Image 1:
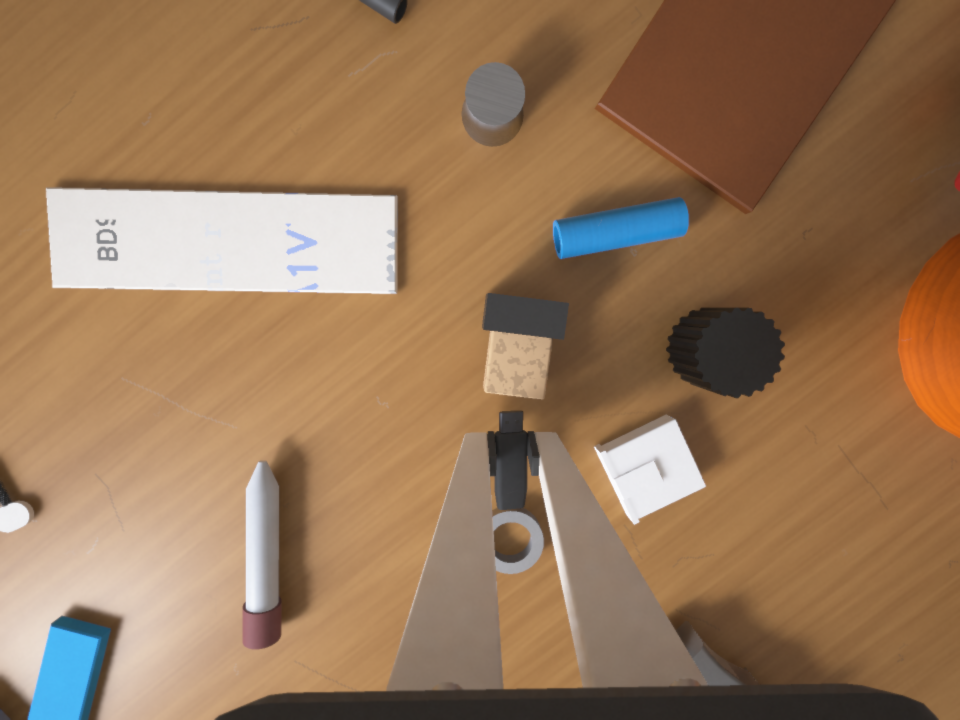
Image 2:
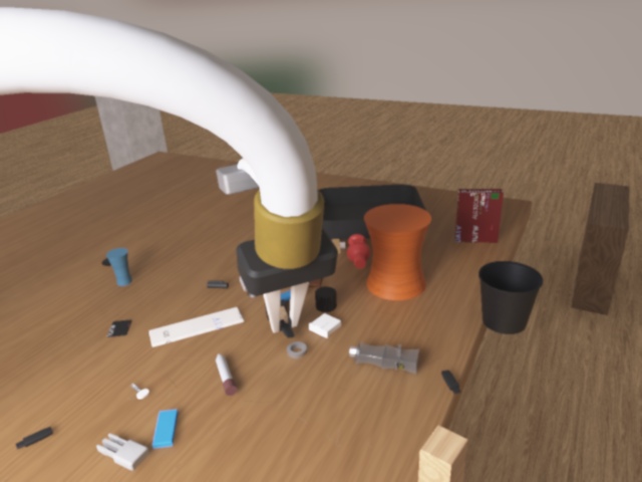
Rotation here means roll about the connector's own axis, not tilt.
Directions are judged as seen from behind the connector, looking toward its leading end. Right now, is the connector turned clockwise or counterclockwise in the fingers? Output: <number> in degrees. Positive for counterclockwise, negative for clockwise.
-13.8
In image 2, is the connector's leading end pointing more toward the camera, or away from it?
Away
